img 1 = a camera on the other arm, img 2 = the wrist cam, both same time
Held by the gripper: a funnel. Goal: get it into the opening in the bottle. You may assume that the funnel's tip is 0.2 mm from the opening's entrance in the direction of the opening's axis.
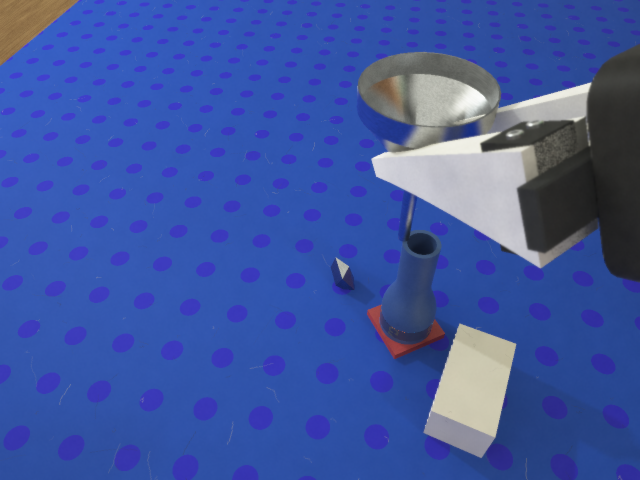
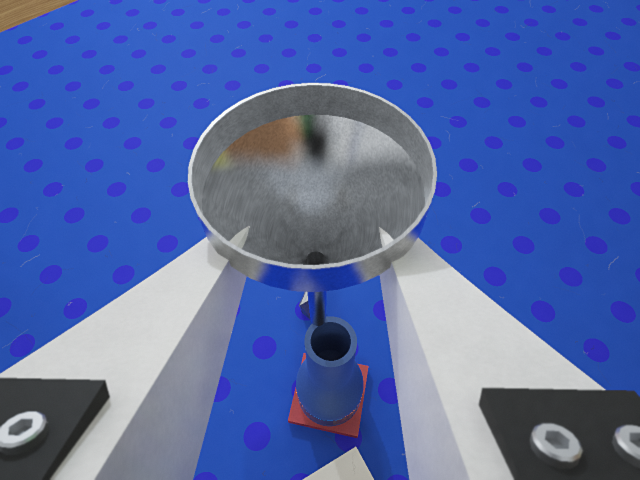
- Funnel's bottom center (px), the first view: (403, 237)
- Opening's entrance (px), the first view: (421, 243)
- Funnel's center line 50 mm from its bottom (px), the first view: (415, 164)
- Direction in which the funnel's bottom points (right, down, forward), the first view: [0.02, 0.67, 0.74]
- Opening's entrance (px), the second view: (330, 340)
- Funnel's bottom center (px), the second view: (318, 318)
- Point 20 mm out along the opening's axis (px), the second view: (331, 320)
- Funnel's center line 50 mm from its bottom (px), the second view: (315, 252)
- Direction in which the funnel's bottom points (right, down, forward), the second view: [0.02, 0.56, 0.83]
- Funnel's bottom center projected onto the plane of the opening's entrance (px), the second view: (318, 319)
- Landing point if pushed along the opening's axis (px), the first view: (403, 237)
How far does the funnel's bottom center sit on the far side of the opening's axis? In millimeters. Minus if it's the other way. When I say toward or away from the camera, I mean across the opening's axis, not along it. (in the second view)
+9.1
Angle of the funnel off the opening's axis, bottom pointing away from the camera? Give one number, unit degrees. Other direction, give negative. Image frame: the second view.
0.0
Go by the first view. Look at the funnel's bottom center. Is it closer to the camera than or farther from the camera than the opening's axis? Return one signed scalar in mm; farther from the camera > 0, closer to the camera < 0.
+1.9
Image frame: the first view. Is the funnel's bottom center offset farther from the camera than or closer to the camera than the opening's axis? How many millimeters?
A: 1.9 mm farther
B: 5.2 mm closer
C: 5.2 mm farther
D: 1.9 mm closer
A
